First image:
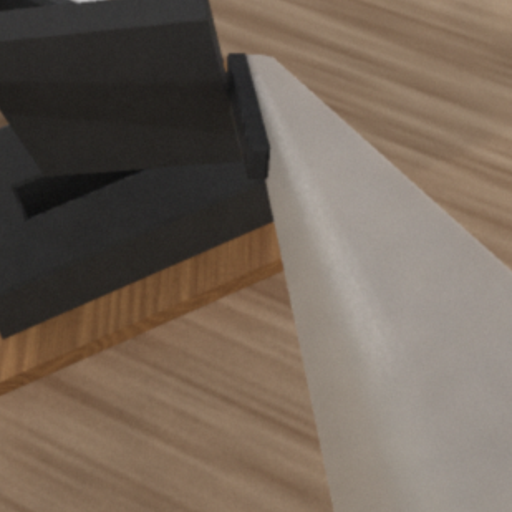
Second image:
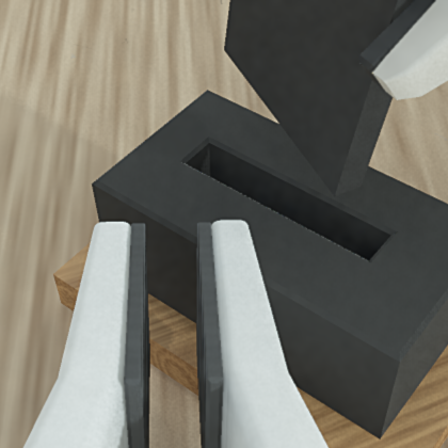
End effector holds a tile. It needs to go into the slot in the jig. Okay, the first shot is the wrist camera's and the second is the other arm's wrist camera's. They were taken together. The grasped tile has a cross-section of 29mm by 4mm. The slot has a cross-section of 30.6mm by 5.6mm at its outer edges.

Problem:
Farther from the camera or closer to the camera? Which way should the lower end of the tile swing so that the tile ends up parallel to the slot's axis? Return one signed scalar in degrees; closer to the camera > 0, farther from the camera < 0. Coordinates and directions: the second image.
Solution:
5
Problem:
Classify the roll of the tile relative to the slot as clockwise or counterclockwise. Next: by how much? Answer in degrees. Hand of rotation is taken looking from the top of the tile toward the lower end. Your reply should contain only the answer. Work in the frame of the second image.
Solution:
24 degrees clockwise
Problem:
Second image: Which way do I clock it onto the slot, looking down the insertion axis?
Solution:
Counterclockwise
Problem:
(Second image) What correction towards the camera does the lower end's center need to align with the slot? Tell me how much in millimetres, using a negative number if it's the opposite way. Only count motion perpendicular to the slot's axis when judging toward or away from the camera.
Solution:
6
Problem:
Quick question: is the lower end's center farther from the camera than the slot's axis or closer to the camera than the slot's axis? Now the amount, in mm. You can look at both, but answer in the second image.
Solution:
6 mm farther
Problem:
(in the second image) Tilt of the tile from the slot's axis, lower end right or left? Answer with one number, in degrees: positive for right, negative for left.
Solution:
-7
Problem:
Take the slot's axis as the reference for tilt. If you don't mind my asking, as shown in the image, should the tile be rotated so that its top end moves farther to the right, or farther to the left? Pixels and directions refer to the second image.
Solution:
Its top end should move 7° farther to the left.
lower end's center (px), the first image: [142, 156]
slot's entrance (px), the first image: [112, 163]
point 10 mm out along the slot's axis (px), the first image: [108, 134]
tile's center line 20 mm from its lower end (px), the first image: [115, 98]
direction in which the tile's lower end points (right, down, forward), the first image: [0.22, 0.44, 0.87]
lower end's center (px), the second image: [288, 115]
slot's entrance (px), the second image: [283, 195]
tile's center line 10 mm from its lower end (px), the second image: [301, 57]
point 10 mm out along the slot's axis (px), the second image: [286, 139]
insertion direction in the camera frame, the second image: [0.02, 0.65, 0.76]
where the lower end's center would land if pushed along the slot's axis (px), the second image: [285, 165]
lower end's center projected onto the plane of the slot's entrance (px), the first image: [144, 182]
